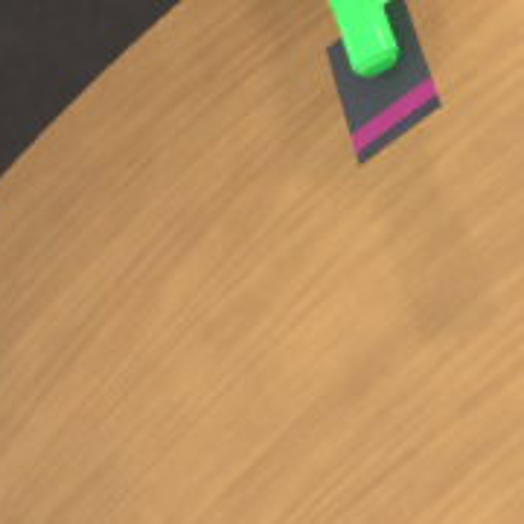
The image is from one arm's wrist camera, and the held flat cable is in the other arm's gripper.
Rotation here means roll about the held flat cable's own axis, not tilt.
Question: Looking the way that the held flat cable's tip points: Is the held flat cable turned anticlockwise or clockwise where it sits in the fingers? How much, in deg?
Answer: 17° clockwise
